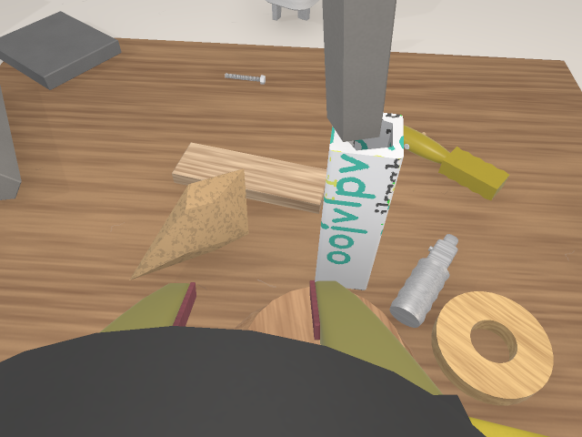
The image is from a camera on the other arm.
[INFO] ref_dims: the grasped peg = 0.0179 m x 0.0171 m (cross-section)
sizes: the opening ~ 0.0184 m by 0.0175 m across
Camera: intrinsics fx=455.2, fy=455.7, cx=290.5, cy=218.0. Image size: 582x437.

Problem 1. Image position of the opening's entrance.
(367, 132)
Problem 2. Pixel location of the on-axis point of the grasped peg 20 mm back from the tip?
(359, 72)
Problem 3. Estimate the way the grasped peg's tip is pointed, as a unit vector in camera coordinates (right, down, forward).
[0.10, 0.48, 0.87]
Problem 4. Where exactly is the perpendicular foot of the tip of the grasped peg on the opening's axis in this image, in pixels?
(368, 125)
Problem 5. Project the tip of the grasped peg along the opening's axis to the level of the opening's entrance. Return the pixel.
(355, 128)
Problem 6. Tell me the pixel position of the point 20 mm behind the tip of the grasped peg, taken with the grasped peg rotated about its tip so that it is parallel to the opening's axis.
(366, 64)
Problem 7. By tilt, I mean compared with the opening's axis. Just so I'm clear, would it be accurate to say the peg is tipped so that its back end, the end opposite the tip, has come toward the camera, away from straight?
Yes
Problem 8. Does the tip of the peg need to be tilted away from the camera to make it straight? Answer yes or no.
no
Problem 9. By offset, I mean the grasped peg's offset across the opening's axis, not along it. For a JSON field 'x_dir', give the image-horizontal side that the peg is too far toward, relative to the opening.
left
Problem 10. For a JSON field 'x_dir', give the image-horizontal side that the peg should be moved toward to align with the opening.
right
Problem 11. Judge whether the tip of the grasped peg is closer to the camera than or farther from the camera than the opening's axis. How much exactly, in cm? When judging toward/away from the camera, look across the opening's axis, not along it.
0.11 cm farther
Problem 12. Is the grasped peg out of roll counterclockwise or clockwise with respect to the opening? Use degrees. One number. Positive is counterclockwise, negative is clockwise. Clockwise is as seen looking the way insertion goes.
-4.1
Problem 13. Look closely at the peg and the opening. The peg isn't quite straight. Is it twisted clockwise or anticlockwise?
clockwise
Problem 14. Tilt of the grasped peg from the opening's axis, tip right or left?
right
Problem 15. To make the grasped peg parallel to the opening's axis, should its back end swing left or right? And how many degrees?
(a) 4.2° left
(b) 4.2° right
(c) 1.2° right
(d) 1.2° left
b
